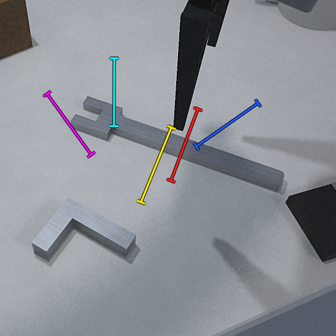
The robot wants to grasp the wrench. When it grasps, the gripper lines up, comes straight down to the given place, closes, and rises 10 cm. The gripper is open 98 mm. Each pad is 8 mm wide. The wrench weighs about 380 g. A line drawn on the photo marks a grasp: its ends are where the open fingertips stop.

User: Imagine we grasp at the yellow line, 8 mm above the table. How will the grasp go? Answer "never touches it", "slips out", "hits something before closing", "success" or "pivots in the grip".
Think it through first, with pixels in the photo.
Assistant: Open fingertips: [140, 202] and [171, 127]
Way in: clear.
The fingers overlap it by 3 mm from their tips.
Width at the pads: 18 mm
Once gripped, the pads press on it head-on.
Weight: about 380 g
Center of mass: [166, 141], 0 mm horizontally from the middle of where it's gripped
The pads can hold that.
Answer: success
